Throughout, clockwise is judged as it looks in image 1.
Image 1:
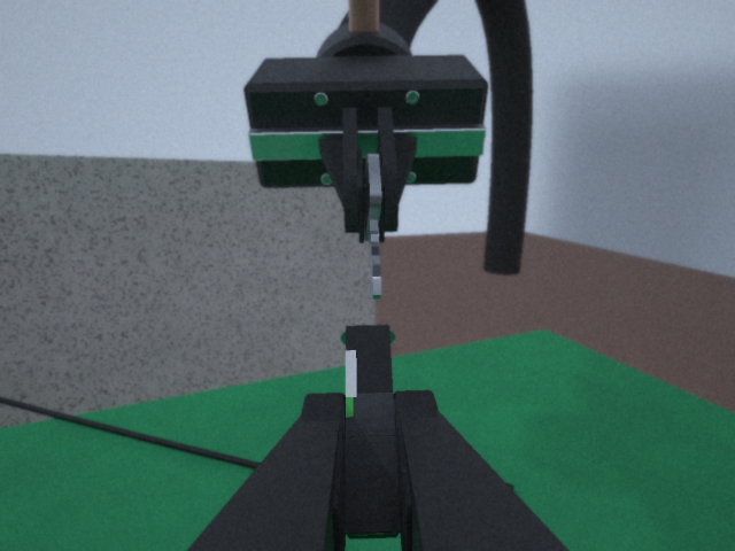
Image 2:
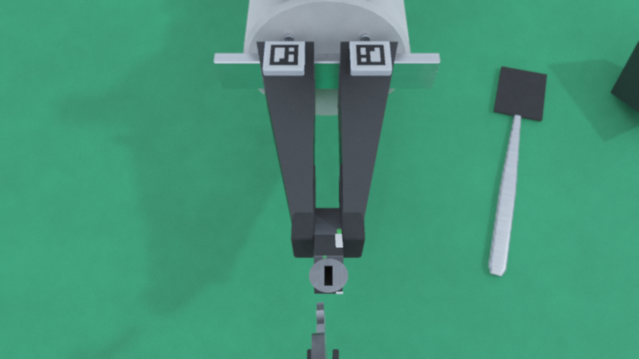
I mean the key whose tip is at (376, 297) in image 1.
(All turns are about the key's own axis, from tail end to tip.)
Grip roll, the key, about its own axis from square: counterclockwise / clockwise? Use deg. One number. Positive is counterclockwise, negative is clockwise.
-5.5
